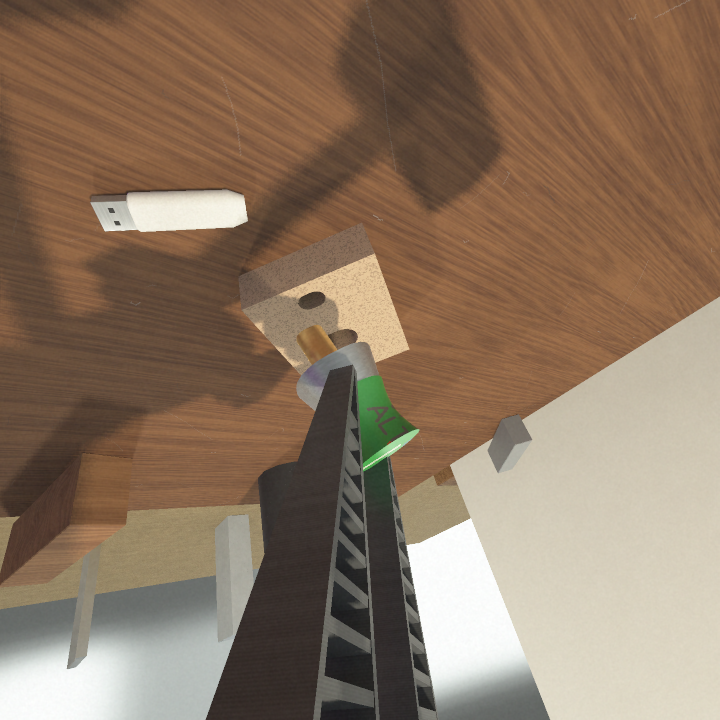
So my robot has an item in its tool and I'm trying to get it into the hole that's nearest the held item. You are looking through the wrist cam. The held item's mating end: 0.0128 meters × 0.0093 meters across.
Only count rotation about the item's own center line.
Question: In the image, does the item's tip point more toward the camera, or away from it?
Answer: away
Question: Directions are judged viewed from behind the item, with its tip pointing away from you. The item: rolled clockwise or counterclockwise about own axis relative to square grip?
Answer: clockwise
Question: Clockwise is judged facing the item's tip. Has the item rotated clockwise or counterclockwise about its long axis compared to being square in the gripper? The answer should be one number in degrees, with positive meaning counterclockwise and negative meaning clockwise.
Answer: 10.7
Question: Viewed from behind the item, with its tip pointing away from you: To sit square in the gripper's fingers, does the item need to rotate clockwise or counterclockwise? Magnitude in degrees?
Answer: counterclockwise, 10.7°
